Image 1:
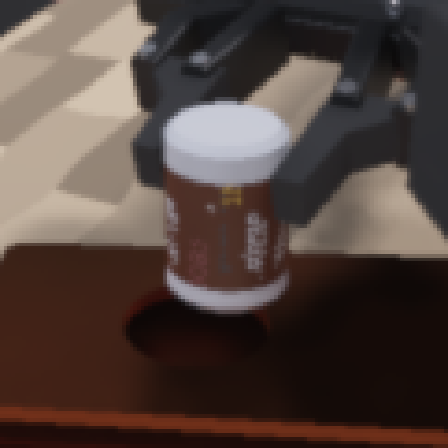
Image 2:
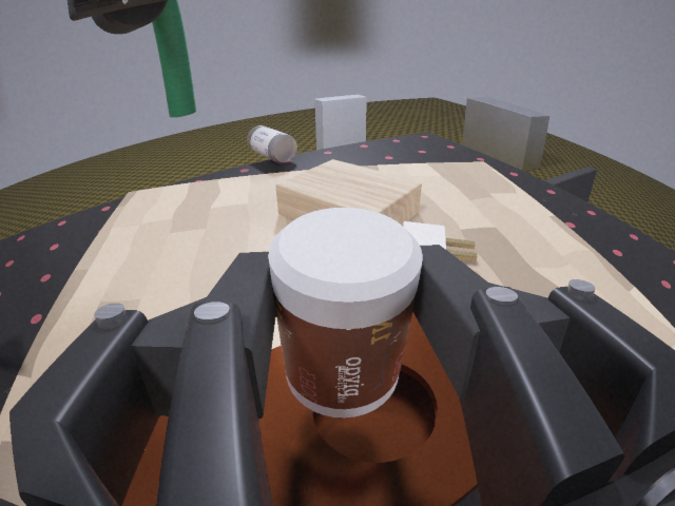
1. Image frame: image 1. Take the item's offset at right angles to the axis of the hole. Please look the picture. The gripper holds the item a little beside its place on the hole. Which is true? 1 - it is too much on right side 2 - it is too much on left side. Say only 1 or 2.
1
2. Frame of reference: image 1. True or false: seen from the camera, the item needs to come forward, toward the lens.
False
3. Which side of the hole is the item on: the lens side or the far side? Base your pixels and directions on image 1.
the lens side
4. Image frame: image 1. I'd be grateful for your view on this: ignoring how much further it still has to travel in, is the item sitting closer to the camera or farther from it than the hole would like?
closer
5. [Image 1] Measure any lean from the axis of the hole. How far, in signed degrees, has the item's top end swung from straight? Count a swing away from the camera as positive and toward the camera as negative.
+2°
